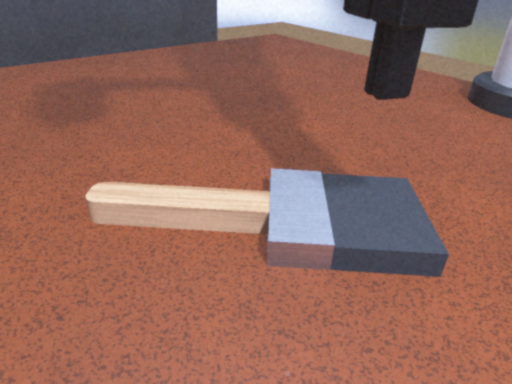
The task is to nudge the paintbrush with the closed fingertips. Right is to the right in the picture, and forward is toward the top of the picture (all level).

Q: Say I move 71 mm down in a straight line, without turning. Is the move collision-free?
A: No.
